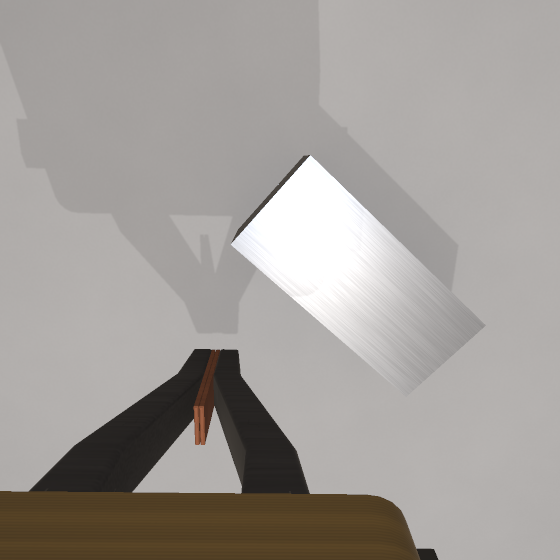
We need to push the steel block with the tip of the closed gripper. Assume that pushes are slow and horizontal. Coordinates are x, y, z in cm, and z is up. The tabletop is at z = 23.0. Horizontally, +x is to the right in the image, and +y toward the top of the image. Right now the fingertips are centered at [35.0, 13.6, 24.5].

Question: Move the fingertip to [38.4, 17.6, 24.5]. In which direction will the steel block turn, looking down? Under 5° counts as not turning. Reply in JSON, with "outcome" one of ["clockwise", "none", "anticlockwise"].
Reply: {"outcome": "clockwise"}

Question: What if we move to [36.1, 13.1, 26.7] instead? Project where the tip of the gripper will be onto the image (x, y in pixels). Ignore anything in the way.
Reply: [244, 415]
